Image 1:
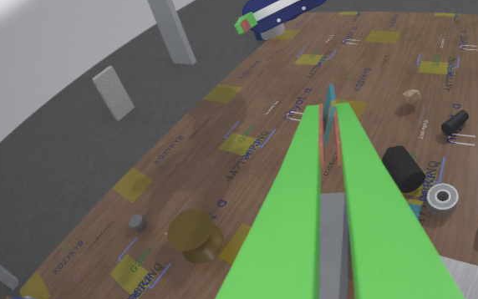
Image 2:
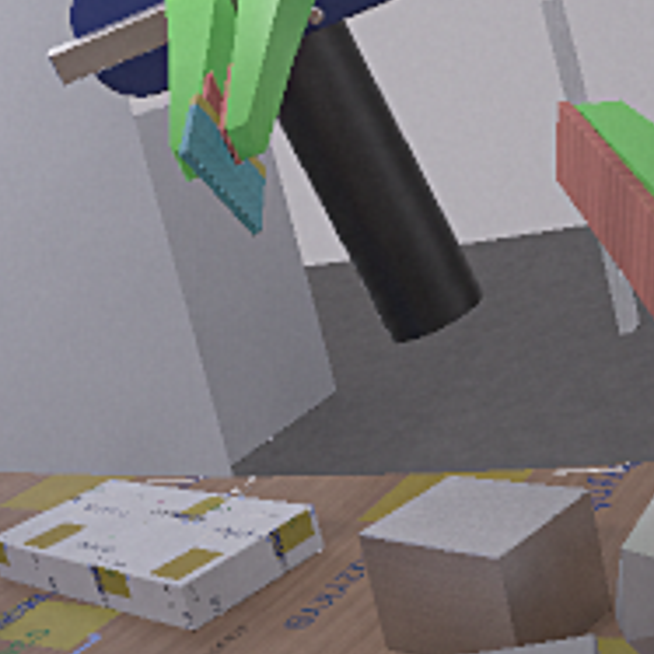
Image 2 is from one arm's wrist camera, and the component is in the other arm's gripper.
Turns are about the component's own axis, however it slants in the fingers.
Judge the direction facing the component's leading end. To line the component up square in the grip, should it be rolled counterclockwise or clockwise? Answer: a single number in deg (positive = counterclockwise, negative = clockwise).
-16.3
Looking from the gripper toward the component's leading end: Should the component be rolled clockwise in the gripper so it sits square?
No
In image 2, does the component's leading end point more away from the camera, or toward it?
Toward
